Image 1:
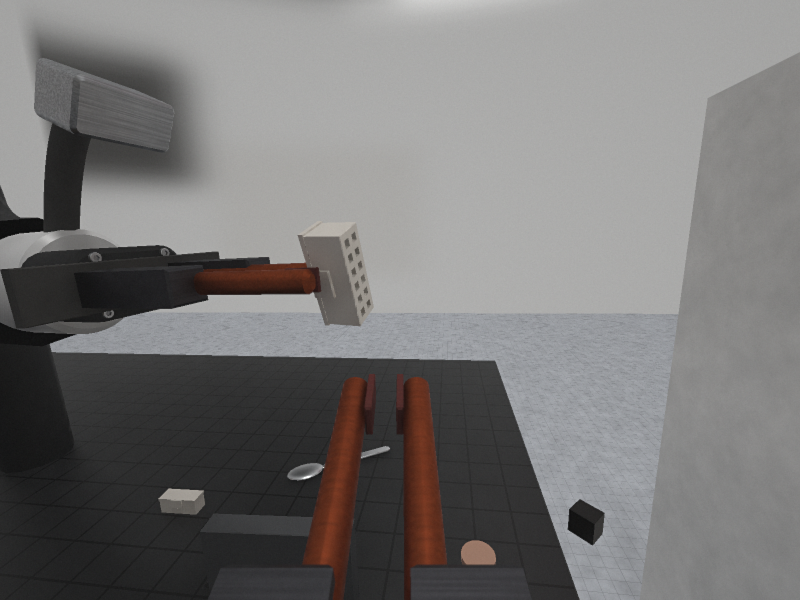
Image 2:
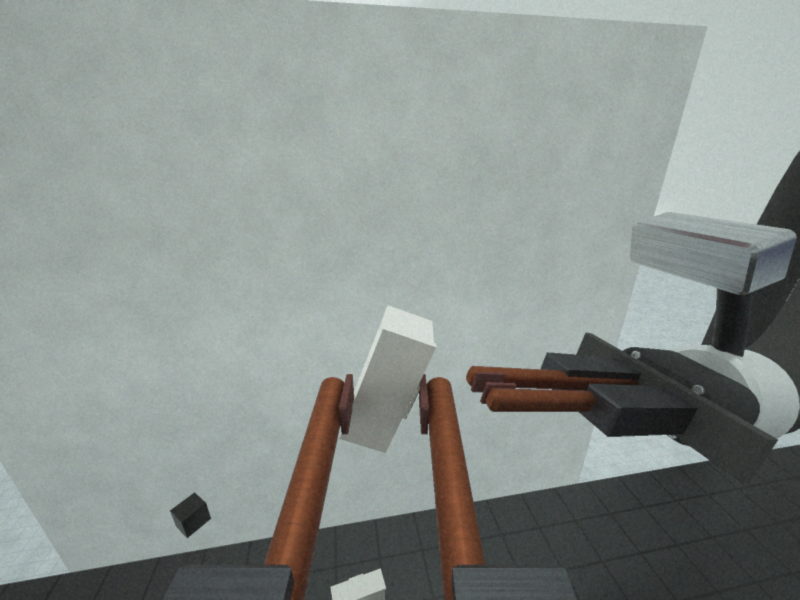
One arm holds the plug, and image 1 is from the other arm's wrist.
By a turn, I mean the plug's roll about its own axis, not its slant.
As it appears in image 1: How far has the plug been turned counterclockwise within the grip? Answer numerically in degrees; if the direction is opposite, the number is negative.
+20
